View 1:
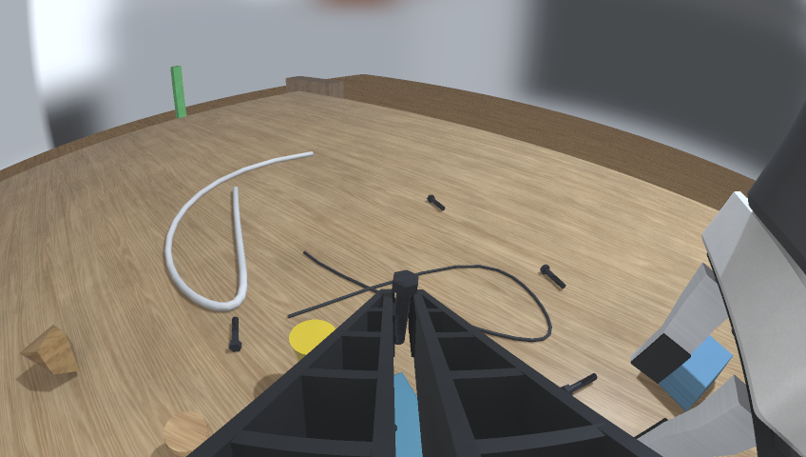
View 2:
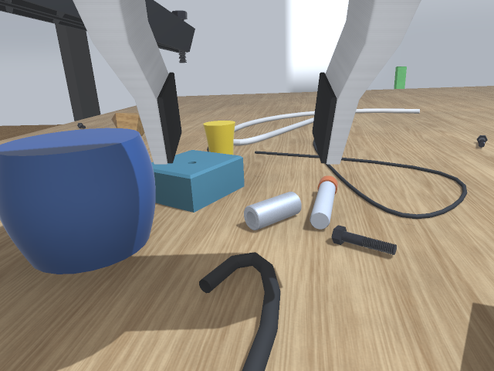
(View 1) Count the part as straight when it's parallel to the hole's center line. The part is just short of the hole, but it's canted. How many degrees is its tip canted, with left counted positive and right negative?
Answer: +3°

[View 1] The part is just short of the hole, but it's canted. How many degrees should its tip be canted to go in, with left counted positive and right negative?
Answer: -3°
